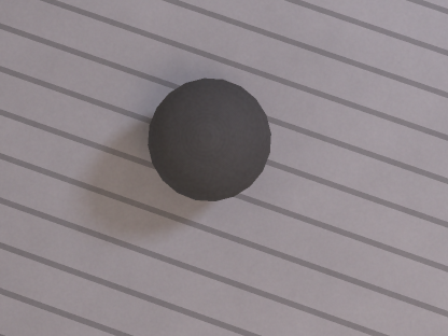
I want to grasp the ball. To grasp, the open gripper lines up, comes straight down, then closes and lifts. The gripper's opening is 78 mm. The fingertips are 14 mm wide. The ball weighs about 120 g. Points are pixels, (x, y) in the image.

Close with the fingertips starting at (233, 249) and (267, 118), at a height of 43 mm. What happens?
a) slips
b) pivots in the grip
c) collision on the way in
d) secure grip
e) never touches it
c
